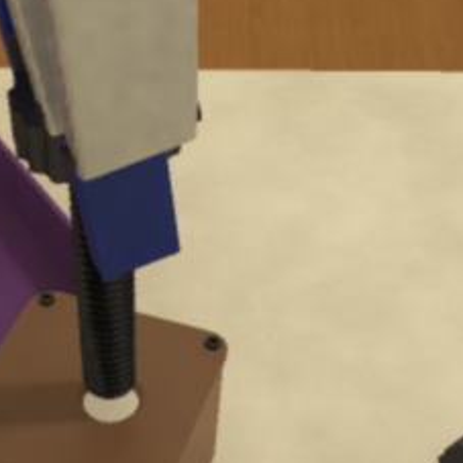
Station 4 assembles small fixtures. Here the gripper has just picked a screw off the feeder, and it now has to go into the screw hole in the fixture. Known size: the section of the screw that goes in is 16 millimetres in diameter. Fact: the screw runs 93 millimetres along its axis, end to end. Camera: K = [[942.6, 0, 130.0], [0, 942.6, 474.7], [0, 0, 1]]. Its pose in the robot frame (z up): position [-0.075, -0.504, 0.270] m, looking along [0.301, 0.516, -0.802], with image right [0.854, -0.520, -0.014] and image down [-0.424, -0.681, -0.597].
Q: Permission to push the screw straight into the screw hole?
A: Yes. It's lined up and straight, so guide it straight in.
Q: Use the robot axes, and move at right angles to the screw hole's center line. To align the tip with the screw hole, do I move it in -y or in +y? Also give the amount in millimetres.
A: 0.0 mm
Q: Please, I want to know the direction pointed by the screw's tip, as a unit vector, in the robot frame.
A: [0.00, 0.00, -1.00]
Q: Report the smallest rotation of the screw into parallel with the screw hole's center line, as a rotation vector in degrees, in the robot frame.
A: [0, 0, 0]
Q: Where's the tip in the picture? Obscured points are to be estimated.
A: [109, 380]
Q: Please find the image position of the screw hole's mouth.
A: [110, 398]
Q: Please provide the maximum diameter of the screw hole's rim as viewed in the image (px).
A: 55 px
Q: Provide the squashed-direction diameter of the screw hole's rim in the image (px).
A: 42 px
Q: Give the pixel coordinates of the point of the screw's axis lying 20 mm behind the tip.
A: [107, 332]
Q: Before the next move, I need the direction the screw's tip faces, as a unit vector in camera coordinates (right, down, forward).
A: [0.01, 0.60, 0.80]
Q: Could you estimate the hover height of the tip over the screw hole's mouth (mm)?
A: 7.6 mm
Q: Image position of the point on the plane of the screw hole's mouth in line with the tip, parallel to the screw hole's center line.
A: [110, 398]
